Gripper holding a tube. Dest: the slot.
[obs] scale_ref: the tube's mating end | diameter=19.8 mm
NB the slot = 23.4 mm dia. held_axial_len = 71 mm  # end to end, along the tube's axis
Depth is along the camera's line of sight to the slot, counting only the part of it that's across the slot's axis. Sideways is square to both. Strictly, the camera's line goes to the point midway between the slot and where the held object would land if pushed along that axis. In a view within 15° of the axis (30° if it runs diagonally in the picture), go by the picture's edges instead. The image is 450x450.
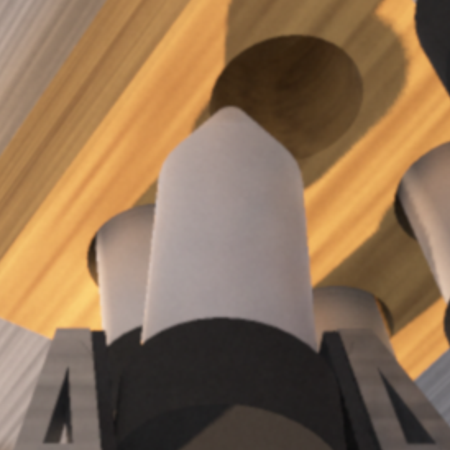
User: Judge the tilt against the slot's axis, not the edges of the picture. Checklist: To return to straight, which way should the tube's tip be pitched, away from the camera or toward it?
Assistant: The tip should be pitched 5.0° toward the camera.
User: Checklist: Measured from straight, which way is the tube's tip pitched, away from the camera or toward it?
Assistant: The tip is pitched 5.0° away from the camera.
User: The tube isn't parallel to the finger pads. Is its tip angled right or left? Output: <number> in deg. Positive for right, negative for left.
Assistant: 9.6
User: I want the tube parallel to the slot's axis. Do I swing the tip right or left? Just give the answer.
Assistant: Left
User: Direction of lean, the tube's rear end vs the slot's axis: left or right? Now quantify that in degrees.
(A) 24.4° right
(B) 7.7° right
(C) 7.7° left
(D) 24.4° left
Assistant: C
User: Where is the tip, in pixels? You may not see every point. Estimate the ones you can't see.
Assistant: (230, 120)
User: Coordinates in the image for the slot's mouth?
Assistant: (286, 101)
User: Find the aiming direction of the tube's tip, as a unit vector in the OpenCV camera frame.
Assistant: [0.16, -0.52, 0.84]
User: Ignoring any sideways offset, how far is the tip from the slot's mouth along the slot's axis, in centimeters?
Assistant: 0.22 cm
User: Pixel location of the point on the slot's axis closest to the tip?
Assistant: (288, 109)
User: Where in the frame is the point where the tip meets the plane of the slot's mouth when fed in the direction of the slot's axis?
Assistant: (228, 112)
